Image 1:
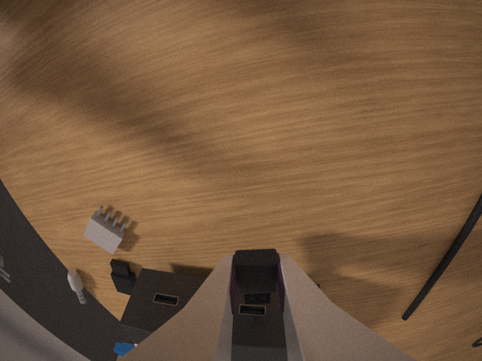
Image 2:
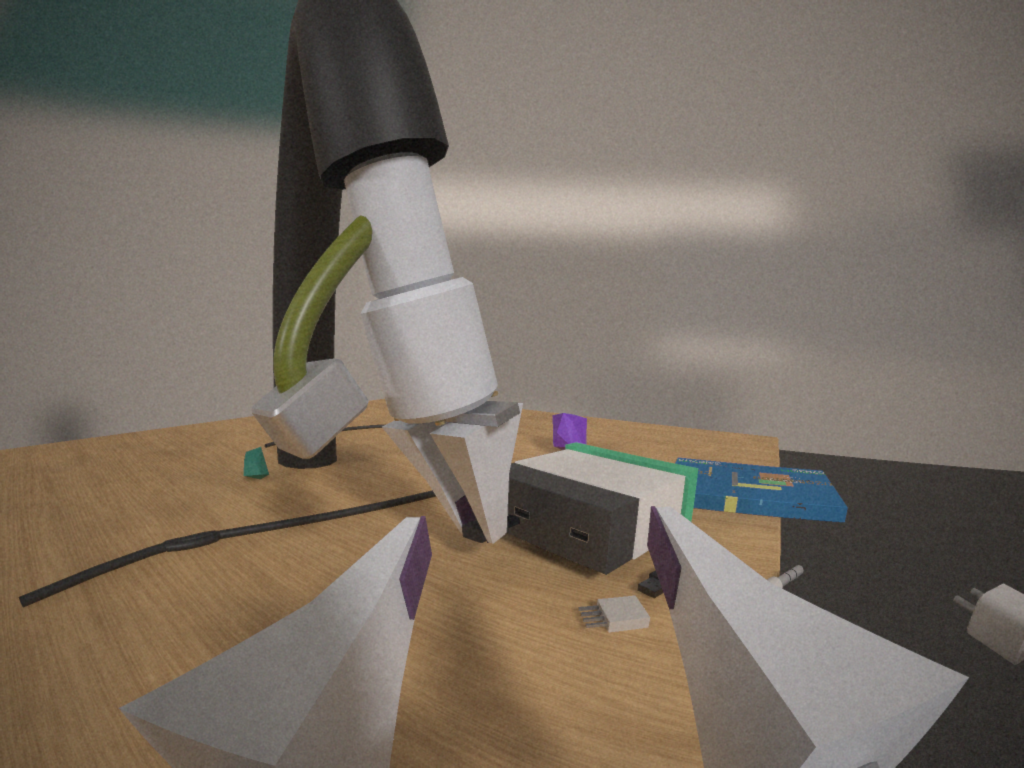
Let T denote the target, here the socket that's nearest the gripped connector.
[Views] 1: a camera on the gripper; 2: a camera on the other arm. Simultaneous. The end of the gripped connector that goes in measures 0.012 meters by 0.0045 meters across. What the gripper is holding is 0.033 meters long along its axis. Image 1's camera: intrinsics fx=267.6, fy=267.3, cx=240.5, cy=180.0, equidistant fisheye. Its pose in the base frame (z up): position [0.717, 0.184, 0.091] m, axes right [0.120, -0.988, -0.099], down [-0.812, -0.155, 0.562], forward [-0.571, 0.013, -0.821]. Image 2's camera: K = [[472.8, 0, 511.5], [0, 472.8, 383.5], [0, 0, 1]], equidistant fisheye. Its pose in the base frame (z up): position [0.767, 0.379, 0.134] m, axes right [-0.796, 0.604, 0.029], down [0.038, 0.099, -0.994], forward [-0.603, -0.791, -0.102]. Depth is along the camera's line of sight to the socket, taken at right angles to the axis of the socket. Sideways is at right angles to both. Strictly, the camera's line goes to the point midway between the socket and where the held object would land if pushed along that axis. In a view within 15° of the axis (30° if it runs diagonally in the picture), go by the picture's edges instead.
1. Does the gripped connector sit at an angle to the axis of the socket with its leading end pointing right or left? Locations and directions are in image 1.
Right
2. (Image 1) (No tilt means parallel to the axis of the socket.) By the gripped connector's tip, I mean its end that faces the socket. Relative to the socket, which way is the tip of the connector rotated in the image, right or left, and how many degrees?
Right, 4 degrees
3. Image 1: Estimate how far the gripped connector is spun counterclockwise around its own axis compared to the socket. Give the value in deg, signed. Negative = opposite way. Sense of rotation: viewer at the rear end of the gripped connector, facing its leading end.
+5
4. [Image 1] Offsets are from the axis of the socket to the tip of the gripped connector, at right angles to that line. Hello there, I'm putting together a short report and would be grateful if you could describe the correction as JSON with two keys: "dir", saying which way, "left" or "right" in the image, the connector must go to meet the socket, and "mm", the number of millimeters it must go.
{"dir": "left", "mm": 2.0}
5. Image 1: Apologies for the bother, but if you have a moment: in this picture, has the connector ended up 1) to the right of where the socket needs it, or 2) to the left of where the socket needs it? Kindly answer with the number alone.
1
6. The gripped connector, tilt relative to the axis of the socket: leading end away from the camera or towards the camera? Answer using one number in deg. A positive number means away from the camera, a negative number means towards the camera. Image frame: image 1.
0
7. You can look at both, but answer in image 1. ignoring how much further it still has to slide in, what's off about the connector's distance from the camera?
it's too far
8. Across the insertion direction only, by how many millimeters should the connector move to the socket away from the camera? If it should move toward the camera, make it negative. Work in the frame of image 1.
-2.5 mm
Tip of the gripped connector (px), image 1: x=257, y=300
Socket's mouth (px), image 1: x=252, y=310
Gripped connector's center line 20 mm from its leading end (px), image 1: x=256, y=276
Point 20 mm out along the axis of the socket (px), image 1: x=254, y=288
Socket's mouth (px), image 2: x=521, y=513
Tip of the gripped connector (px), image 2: x=512, y=518
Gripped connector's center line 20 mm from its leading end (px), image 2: x=489, y=527
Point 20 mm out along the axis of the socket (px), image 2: x=497, y=521
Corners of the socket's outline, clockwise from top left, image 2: x=514, y=506, x=529, y=512, x=529, y=519, x=514, y=514
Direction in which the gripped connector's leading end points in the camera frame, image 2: [0.67, -0.06, 0.74]
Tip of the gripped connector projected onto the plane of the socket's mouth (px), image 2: x=519, y=516
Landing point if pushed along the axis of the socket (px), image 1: x=256, y=306
